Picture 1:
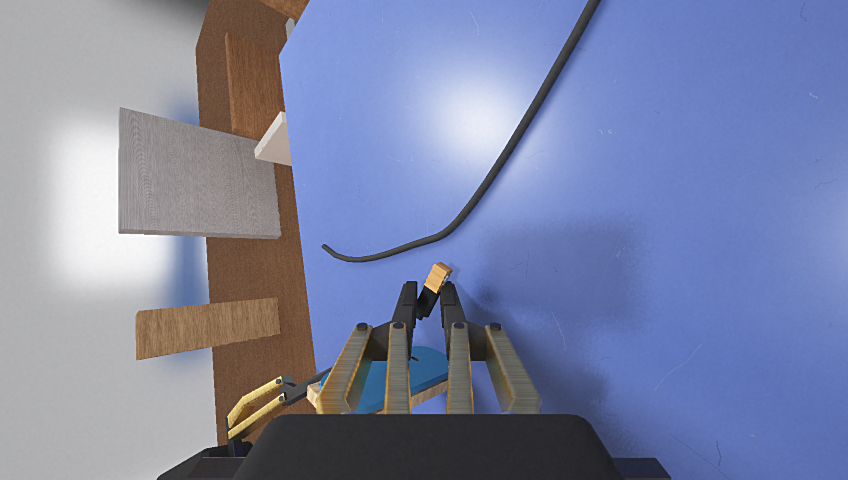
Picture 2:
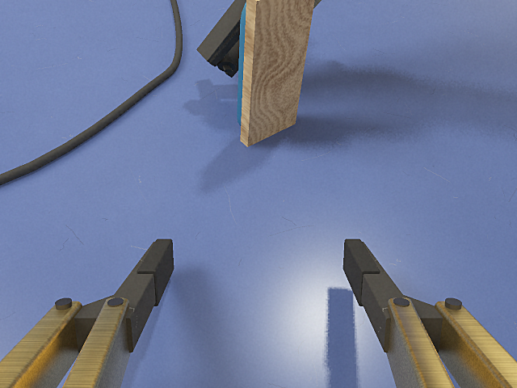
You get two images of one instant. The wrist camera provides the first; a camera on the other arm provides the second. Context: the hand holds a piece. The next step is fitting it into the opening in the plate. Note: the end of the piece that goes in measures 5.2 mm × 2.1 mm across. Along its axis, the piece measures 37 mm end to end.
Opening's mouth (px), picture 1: [414, 358]
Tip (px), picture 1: [418, 318]
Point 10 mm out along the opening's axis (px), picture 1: [417, 343]
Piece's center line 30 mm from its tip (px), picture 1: [438, 276]
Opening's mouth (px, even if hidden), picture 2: [256, 95]
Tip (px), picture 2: [228, 71]
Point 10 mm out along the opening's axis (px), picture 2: [245, 87]
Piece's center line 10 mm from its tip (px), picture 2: [224, 62]
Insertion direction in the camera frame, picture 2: [0.63, 0.60, -0.50]
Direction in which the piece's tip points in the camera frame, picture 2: [0.31, 0.71, -0.64]
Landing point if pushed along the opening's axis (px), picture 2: [256, 92]
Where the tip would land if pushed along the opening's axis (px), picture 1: [412, 359]
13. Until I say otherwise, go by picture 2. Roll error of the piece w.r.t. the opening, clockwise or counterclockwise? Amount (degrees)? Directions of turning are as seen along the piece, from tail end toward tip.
Unclear from this view: somewhere between 7° clockwise and 21° counterclockwise. A closer look or another angle would help.
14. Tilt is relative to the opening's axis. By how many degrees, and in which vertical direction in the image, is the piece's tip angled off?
15° down
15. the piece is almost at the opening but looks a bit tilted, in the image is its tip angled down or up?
its tip is angled down.
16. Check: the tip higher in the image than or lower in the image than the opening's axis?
Higher
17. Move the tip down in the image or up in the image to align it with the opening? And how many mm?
Down, 1 mm
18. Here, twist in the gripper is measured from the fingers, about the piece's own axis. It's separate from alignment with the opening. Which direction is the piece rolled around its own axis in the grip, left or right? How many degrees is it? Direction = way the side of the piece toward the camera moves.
Unclear from this view: probably between 46° left and 18° left. A closer look or another angle would help.
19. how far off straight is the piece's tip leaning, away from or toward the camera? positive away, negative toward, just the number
-16°
